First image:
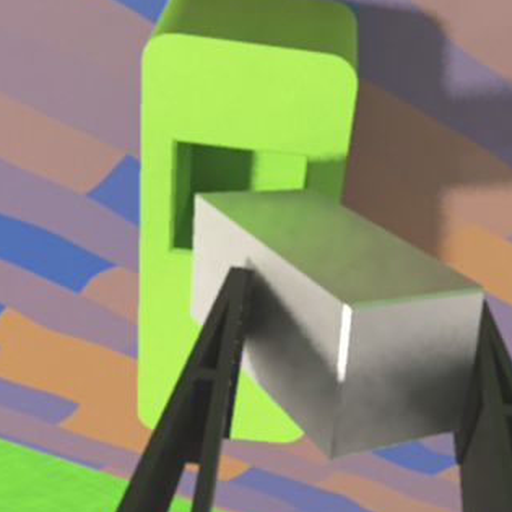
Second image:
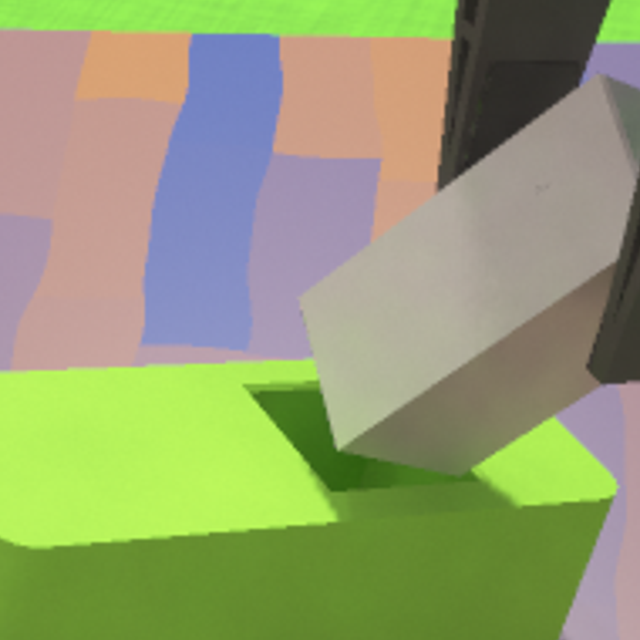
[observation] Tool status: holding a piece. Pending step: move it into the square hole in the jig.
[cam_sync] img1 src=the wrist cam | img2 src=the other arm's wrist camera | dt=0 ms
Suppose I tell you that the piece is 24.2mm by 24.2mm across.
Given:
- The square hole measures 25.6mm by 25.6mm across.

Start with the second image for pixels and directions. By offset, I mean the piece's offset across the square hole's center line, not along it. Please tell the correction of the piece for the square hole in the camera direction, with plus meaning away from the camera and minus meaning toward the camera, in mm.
+5 mm
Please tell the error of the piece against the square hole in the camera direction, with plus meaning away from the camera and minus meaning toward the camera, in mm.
-5 mm
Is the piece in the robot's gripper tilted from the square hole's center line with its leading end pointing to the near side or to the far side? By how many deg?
far side, 13 deg
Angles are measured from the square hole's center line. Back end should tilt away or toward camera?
away
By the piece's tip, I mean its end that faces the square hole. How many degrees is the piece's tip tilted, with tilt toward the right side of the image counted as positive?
-30°
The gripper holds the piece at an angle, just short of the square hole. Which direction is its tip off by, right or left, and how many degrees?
Left, 30 degrees
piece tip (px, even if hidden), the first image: (250, 249)
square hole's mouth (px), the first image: (238, 205)
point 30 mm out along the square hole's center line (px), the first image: (220, 295)
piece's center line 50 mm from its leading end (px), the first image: (382, 351)
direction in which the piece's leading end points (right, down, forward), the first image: [-0.52, -0.31, 0.80]
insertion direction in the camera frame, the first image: [-0.03, -0.55, 0.83]
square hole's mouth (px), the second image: (365, 431)
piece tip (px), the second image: (376, 389)
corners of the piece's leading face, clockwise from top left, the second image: (299, 303), (413, 334), (452, 474), (336, 449)
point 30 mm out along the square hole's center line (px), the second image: (424, 251)
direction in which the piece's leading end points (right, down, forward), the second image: [-0.65, 0.48, 0.59]
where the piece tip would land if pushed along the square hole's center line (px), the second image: (357, 447)
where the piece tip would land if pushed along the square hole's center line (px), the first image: (255, 222)
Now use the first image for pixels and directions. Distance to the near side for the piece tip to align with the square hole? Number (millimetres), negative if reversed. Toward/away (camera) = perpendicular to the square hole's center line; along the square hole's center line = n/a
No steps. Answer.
3
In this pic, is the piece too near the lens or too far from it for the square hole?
Too far
